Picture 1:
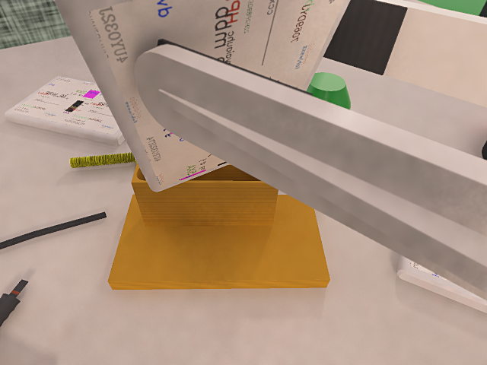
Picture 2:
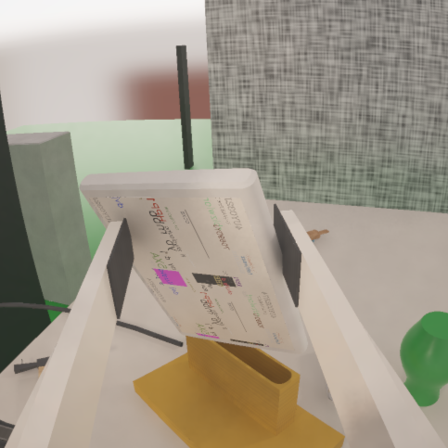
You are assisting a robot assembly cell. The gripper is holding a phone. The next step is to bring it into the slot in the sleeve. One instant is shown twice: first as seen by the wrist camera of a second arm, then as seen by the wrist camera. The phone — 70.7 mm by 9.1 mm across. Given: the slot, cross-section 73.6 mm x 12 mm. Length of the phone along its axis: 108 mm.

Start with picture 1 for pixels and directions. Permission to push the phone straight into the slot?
No. Tilt the phone's rear end 2° left and 24° away from the camera, pivoting on its leading end. Turn it 26° clockwise, as seen from its rear end. Move the phone 6.1 mm left and 4.0 mm away from the camera. Then slide it straight in.

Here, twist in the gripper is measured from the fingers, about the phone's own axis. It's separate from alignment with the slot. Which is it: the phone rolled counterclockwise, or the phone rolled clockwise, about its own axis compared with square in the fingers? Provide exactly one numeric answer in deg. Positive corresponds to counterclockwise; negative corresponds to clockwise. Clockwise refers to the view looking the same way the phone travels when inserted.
-25
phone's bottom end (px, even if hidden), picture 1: (218, 160)
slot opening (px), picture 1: (206, 172)
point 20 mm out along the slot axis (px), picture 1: (204, 143)
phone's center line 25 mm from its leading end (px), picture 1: (220, 137)
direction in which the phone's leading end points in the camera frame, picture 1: [-0.11, 0.33, 0.94]
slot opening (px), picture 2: (237, 346)
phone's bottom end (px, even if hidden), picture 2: (240, 338)
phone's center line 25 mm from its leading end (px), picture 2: (226, 312)
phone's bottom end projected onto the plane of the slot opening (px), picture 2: (240, 355)
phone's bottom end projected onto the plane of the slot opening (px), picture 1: (218, 177)
